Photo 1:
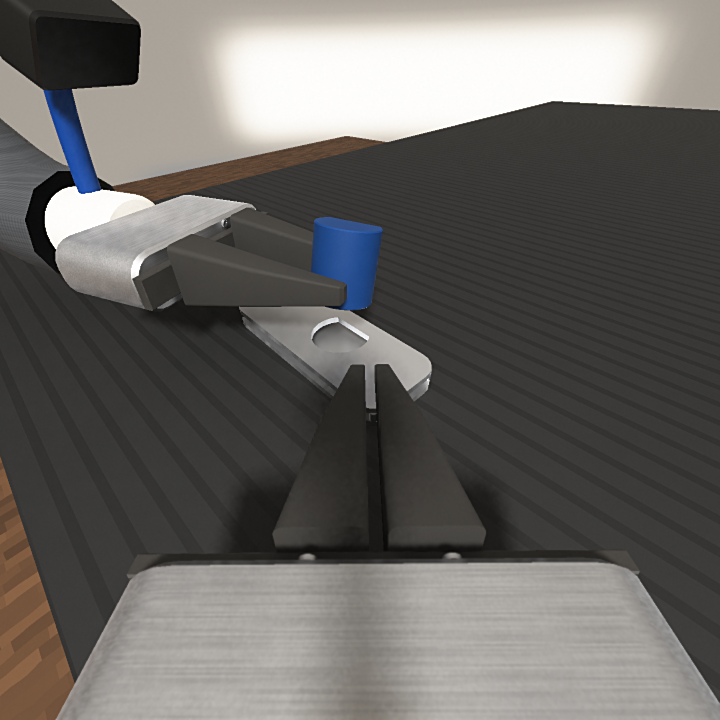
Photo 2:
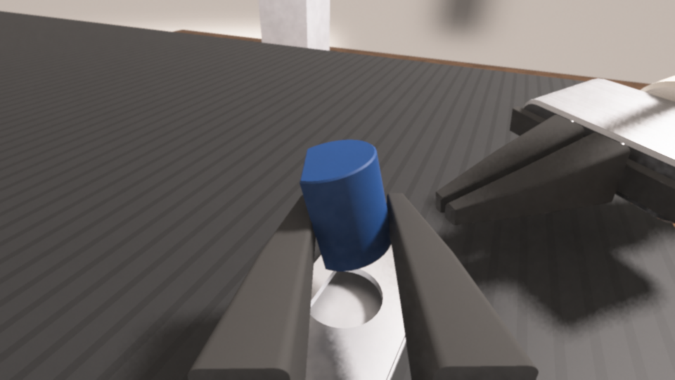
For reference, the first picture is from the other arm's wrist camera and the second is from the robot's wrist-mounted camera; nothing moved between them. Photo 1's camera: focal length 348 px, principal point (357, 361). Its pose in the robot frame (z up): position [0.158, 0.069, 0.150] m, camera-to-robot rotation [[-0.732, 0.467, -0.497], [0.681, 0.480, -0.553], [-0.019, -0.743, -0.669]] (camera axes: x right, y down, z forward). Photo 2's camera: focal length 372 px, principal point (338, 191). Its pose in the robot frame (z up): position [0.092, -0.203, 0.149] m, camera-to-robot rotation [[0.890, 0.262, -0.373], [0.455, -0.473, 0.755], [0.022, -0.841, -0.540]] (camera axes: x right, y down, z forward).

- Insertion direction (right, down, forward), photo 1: [0.02, 0.74, 0.67]
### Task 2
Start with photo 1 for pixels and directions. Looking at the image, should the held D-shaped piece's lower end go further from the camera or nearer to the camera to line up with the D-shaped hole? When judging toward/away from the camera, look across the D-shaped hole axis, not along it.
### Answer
Further
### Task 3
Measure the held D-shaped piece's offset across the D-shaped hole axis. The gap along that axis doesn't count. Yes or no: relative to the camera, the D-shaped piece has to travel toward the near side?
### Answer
No
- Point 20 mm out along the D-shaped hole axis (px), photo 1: (338, 309)
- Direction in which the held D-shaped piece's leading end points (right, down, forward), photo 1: [-0.13, 0.85, 0.51]
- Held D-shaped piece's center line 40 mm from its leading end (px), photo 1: (347, 232)
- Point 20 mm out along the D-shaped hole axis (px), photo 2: (344, 265)
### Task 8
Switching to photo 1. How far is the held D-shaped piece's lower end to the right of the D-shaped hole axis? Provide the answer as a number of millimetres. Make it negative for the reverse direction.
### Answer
1.7
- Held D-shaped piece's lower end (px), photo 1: (340, 298)
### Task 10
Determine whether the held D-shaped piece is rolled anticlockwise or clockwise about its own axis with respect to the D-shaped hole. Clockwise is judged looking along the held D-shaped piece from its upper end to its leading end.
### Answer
Anticlockwise
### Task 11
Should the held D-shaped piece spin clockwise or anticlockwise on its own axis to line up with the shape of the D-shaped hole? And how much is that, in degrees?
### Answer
Clockwise, 26.8°
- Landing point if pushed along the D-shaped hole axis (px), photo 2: (348, 289)
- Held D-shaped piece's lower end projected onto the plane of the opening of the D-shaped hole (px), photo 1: (343, 336)
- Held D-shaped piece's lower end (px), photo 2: (350, 243)
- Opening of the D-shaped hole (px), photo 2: (342, 294)
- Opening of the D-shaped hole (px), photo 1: (340, 333)
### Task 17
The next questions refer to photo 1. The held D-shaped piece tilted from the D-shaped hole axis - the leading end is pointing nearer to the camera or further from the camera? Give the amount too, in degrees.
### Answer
Nearer, 10.8°
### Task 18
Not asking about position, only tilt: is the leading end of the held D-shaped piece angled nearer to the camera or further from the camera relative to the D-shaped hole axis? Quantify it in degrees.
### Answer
Nearer, 10.8°
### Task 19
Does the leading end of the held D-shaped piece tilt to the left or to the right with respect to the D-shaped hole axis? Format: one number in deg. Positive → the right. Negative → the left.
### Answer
-9.1
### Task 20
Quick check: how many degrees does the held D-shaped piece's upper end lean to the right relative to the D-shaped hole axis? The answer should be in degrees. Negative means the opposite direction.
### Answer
9.1
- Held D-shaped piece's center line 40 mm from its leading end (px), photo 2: (331, 168)
